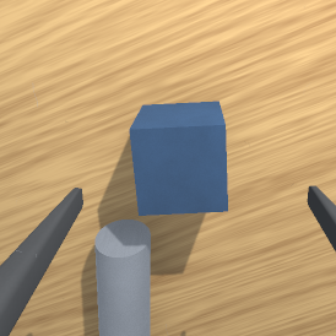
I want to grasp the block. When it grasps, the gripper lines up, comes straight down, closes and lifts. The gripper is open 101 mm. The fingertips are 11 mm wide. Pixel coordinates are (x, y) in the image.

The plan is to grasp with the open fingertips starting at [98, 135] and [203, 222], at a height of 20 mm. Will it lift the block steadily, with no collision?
No
